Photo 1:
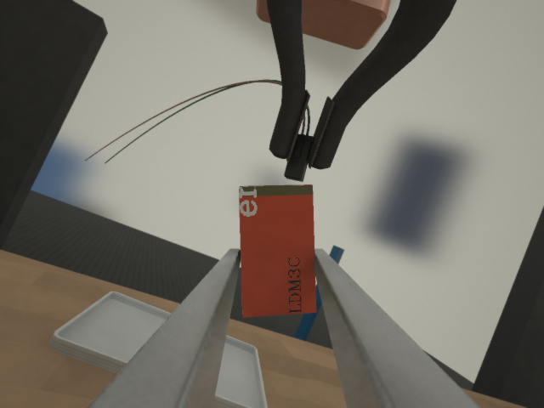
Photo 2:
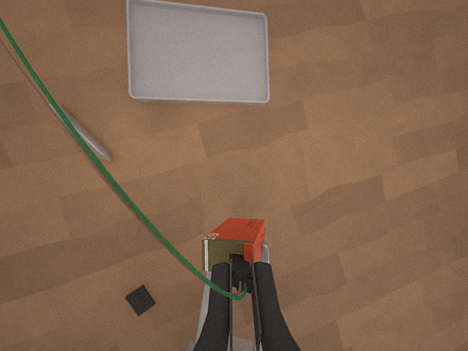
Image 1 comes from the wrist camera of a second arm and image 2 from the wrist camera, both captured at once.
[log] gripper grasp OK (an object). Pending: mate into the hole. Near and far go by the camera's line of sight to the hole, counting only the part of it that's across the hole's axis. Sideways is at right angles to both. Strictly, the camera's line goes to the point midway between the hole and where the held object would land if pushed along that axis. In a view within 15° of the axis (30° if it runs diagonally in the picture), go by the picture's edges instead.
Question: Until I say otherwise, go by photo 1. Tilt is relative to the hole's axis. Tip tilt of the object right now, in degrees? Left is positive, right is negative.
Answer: +16°
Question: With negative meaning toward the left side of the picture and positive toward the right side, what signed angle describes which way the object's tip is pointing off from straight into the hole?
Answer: -16°
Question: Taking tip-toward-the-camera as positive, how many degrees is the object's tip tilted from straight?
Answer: 6 degrees
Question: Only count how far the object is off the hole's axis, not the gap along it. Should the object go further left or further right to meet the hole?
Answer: left
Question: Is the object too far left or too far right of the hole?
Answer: right
